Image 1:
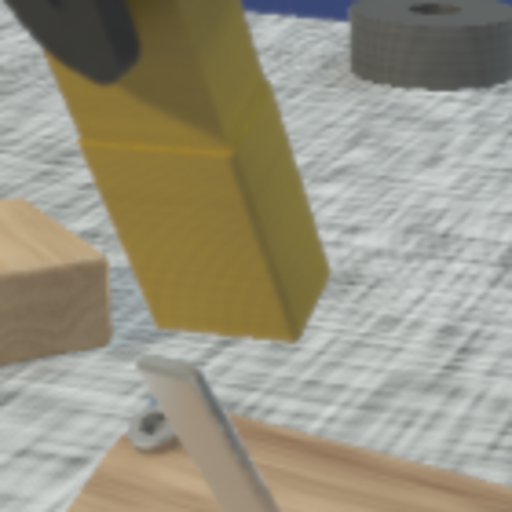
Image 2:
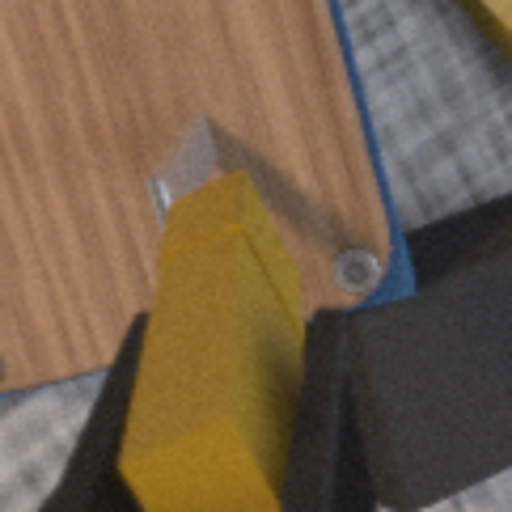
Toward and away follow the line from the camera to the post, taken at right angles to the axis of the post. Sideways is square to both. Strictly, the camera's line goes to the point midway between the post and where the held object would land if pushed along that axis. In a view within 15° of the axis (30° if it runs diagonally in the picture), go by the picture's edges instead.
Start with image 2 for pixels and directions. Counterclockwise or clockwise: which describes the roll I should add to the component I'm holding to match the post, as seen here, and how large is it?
Clockwise, 11°.
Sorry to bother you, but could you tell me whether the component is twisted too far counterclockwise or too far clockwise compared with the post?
Counterclockwise
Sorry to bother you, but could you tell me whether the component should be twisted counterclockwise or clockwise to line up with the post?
Clockwise
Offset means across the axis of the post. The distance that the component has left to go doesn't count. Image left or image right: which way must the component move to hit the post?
Image left
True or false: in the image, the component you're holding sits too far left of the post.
False
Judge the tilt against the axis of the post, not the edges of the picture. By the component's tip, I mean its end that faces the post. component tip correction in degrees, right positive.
5
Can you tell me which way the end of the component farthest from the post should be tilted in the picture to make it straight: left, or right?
Left
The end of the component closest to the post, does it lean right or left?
It leans left.
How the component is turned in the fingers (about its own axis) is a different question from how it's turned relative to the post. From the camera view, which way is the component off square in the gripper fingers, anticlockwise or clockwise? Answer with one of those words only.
anticlockwise
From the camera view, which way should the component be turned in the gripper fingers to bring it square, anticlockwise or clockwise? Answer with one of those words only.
clockwise
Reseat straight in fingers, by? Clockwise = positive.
+23°
